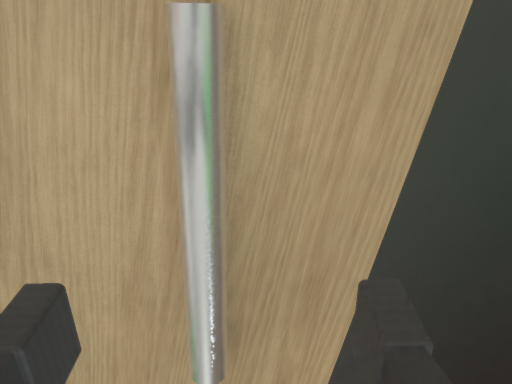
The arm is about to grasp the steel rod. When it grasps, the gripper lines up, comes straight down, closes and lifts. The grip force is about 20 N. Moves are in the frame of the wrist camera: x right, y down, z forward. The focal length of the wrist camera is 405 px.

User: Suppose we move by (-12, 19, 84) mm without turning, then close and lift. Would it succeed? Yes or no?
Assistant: Yes

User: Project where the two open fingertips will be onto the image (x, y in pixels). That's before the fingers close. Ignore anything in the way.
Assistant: (132, 302) and (279, 300)

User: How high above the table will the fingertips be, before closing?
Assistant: 8 mm

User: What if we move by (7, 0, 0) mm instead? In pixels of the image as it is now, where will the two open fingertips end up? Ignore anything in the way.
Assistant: (106, 318) and (385, 315)

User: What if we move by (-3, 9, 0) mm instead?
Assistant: (63, 359) and (342, 356)
